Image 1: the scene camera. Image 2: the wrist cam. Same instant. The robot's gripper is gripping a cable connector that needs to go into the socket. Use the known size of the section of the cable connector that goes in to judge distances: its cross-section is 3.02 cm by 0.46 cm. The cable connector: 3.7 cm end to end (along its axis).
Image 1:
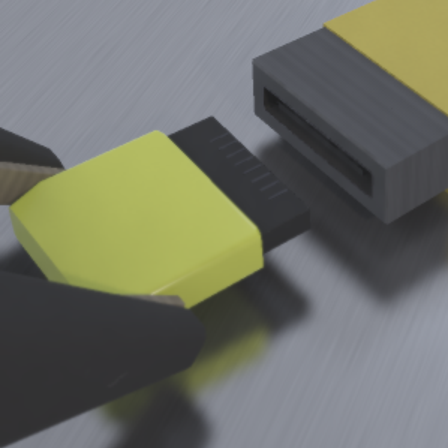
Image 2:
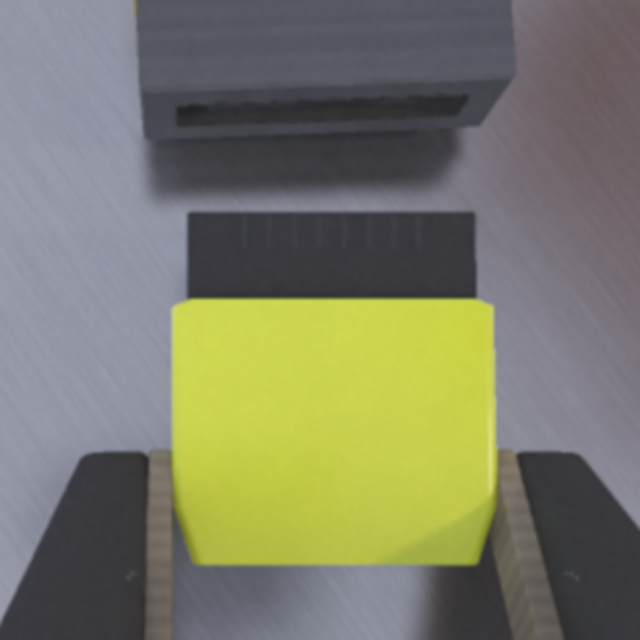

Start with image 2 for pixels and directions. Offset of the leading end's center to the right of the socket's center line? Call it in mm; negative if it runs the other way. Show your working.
Leading end at [328, 217], socket at [320, 110]
Gap along the axis ≈ 11.8 mm
Pushed straight in, it lands at [322, 110]
Its miss has a component of 2.1 px to the right
Scale that way ≈ 9.39 px/mm
Offset = 2.1 / 9.39 = 0.2 mm
Answer: 0.2
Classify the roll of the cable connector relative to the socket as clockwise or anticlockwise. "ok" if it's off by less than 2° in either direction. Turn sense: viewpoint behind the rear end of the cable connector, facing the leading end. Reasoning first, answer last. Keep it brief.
Across its leading end, its midline runs from [186, 217] to [470, 217]
Matched to the socket, that would run from [186, 217] to [469, 217]
So it's rolled about 1° anticlockwise
Answer: ok
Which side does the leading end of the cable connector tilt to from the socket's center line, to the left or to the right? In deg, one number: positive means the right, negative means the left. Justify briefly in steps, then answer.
Leading end at [328, 217]
30 mm back along its center line: [331, 499]
If it were straight, that would be at [344, 498]
The difference has a component of 13.3 px to the left
At about 9.69 px/mm, that's 13.3 / 9.69 = 1.4 mm
Its rear end leans asin(1.4 / 30) = 3° that way, so its leading end points to the right
Answer: 3
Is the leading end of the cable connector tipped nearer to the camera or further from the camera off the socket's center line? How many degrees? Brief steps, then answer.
If it were straight, the cable connector would be seen about 72° from end-on
It's seen about 73° from end-on
Its rear end leans 73 - 72 = 1° further from the camera, so its leading end points nearer to the camera
Answer: 1° nearer
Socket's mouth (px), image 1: [315, 139]
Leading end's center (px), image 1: [260, 169]
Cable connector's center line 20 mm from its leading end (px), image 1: [152, 223]
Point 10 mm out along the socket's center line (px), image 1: [268, 164]
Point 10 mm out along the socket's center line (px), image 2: [325, 201]
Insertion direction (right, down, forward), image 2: [-0.04, -0.99, 0.10]
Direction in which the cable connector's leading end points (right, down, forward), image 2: [0.00, -1.00, 0.07]
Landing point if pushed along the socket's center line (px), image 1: [316, 140]
